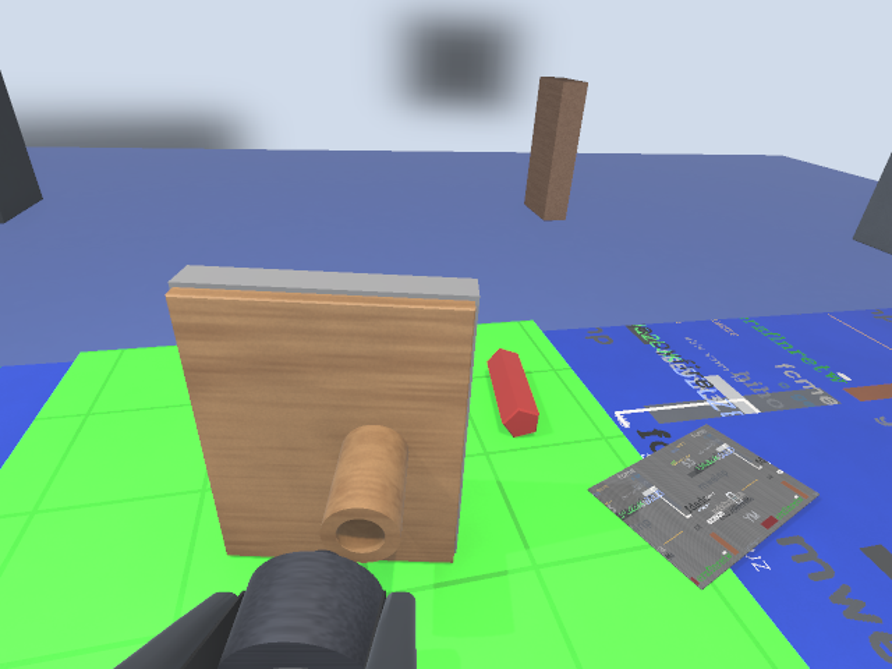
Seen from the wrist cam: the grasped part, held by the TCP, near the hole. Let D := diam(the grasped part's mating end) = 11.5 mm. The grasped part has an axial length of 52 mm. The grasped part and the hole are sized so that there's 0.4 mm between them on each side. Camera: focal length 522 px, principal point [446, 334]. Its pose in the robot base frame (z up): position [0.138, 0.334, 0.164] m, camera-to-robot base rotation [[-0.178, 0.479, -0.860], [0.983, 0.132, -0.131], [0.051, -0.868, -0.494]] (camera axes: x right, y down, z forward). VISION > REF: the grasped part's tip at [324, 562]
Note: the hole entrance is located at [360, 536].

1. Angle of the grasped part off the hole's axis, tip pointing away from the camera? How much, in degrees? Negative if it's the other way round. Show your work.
If it were straight, the grasped part would be seen about 54° from end-on
It's seen about 54° from end-on
Its tail end leans 54 - 54 = 0°
So: 0
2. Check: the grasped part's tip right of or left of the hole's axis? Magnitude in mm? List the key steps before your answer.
Tip at [324, 562], hole at [360, 536]
Gap along the axis ≈ 4.9 mm
Pushed straight in, it lands at [328, 545]
Its miss has a component of 29.7 px left
Scale that way ≈ 3.95 px/mm
Offset = 29.7 / 3.95 = 7.5 mm
So: Left, 7.5 mm
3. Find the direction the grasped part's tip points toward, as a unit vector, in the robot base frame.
[-0.98, -0.18, 0.00]
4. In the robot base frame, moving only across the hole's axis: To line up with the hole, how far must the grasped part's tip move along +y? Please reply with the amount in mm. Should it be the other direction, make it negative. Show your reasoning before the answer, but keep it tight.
Move right ≈ 7.5 mm, along [-0.18, 0.97, -0.18]
Move farther from the camera ≈ -5.3 mm, along [0.03, -0.17, -0.98]
y: 7.5 × 0.97 + -5.3 × -0.17 = 8.2 mm
So: 8.2
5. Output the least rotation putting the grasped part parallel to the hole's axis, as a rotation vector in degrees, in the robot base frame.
[0, 0, 0]
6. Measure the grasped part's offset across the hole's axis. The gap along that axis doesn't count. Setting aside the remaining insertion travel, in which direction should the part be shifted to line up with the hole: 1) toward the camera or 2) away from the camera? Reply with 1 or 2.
1
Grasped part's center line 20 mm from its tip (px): [305, 643]
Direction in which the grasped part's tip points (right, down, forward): [0.00, -0.49, 0.87]
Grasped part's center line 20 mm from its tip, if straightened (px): [305, 643]
